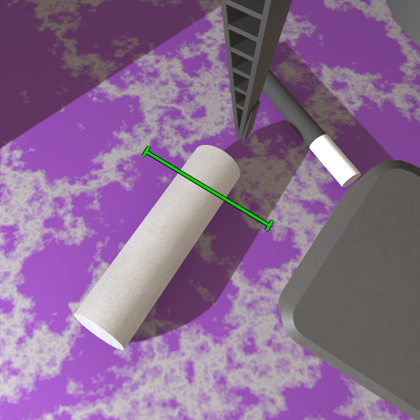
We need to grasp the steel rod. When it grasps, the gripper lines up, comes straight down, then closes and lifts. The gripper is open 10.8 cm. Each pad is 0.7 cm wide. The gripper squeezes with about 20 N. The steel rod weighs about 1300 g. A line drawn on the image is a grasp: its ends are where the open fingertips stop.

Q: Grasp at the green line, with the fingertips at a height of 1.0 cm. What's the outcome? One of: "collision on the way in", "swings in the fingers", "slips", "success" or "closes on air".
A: swings in the fingers
